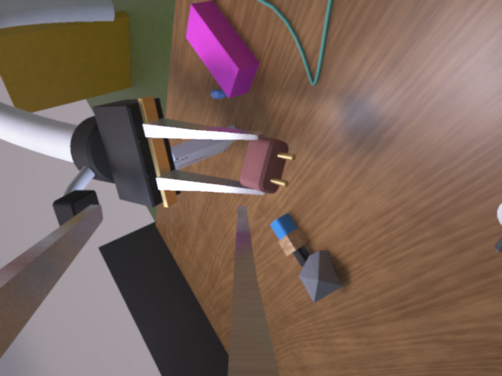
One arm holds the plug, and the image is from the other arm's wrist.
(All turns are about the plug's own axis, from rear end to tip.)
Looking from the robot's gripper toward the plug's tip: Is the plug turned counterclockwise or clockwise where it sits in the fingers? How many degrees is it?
counterclockwise, 29 degrees
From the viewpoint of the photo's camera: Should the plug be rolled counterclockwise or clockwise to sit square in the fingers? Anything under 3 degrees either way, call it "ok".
counterclockwise
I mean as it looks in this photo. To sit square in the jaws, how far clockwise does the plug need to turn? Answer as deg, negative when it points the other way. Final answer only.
-29
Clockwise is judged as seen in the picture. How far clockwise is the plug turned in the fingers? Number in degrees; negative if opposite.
29
